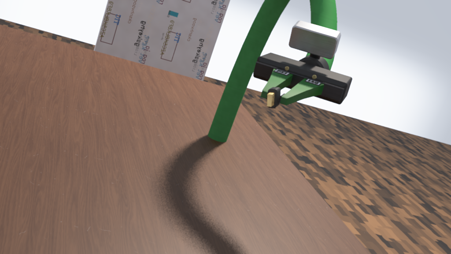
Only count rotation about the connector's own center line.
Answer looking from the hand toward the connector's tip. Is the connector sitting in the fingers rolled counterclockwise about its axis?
No
